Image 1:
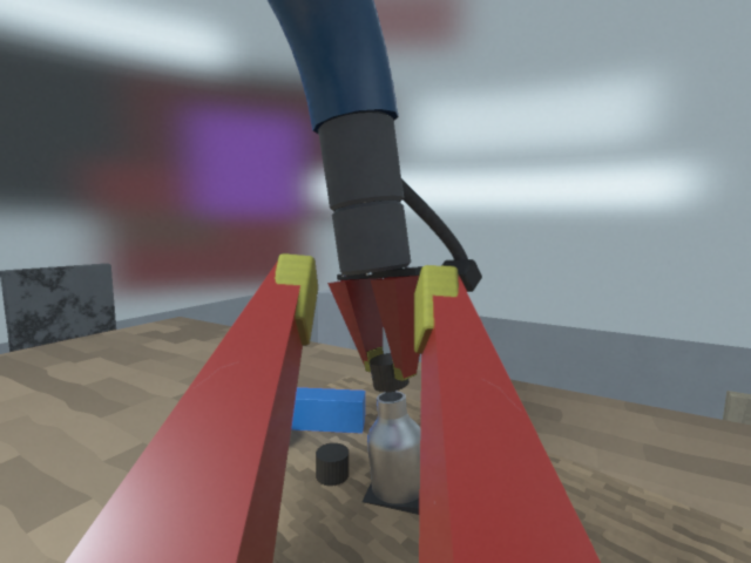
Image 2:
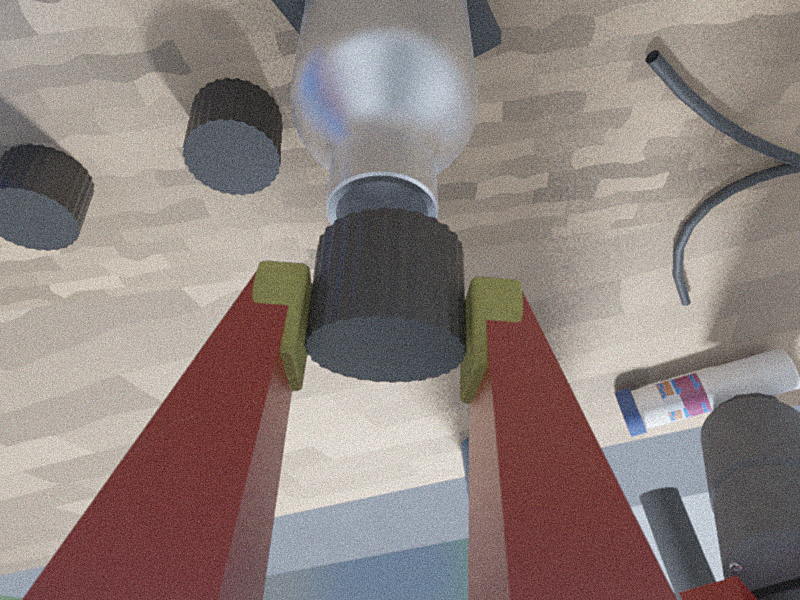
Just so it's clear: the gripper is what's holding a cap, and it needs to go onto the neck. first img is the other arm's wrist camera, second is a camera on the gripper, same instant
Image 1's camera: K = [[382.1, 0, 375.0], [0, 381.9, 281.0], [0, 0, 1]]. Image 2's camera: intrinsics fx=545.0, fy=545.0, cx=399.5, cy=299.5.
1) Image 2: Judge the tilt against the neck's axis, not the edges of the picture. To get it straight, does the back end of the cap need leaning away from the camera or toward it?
Toward the camera
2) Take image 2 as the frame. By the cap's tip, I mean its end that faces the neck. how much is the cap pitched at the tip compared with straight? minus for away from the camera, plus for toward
+4°
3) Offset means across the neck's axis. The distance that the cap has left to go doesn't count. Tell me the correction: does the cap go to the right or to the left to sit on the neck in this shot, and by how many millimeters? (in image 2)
To the left, 2 millimeters
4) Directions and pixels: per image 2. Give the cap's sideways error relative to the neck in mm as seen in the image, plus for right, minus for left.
+2 mm
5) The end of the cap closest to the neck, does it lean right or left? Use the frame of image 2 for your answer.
It leans right.
